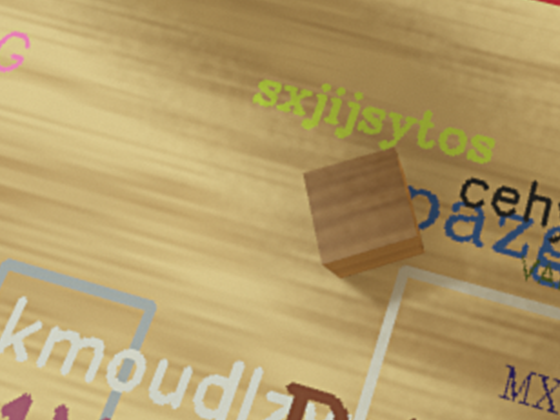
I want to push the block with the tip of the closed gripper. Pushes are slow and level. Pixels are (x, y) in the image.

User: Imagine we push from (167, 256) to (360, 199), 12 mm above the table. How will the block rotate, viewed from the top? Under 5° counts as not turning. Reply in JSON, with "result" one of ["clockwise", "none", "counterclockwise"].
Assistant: {"result": "clockwise"}
